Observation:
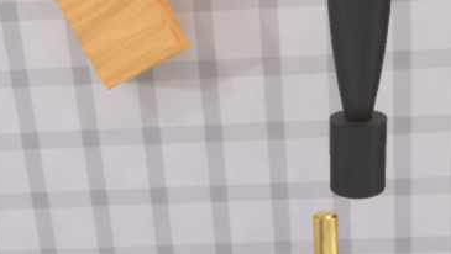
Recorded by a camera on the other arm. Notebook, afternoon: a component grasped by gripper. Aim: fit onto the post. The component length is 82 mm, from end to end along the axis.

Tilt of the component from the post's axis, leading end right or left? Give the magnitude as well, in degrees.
1° left

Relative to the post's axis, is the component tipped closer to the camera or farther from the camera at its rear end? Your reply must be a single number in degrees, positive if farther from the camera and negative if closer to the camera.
-9

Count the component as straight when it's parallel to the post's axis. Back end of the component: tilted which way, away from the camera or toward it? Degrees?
Toward the camera, 9°

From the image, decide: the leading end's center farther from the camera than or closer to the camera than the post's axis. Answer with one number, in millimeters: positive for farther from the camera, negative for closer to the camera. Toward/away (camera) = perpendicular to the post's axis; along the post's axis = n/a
7

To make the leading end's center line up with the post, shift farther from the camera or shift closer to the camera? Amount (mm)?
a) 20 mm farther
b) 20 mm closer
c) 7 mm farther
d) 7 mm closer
d

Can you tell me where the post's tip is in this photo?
(325, 213)

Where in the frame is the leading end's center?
(357, 188)

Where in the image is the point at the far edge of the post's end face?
(325, 210)

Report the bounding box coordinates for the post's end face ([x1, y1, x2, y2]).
[314, 210, 335, 216]

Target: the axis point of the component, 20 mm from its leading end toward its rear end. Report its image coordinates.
(358, 99)

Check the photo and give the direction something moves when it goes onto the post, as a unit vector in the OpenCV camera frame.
[0.04, 0.94, 0.34]

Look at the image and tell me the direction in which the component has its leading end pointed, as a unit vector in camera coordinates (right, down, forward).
[0.03, 0.87, 0.49]

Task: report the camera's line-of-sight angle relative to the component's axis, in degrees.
66

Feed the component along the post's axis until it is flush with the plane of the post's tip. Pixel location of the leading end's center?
(357, 204)

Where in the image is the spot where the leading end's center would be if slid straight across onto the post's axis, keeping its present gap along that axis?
(324, 196)

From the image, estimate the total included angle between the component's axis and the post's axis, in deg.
10
